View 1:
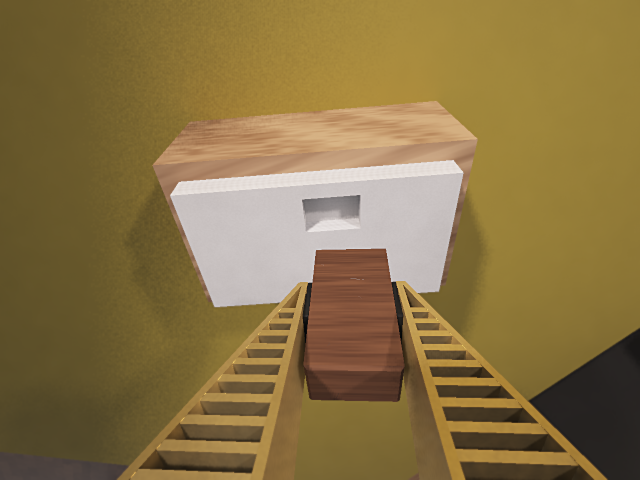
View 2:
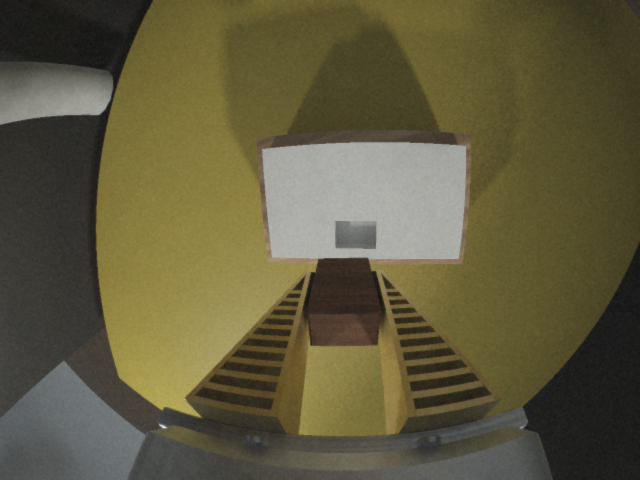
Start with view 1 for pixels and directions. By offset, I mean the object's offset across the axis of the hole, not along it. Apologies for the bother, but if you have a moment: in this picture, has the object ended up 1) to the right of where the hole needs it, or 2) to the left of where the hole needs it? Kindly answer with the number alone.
1
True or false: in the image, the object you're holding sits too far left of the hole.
False
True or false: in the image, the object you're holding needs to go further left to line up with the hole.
True
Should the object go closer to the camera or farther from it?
Farther
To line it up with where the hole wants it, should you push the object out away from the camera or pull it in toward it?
Push out
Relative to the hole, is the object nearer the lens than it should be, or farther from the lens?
Nearer
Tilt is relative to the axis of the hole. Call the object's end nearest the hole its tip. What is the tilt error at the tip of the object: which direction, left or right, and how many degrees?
Right, 5°
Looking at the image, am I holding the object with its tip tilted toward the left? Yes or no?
No
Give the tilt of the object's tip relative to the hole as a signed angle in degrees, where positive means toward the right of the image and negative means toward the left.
+5°
